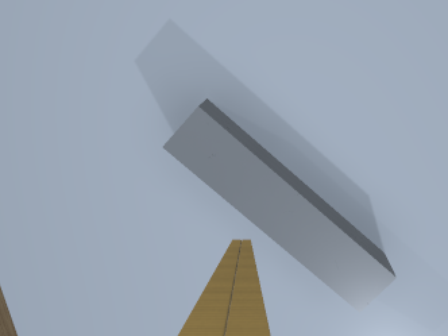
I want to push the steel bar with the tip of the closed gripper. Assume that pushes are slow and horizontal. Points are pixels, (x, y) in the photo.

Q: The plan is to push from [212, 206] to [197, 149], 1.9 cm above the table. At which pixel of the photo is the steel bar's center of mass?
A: [282, 204]

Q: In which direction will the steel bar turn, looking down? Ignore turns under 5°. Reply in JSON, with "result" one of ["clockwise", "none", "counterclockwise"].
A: {"result": "clockwise"}
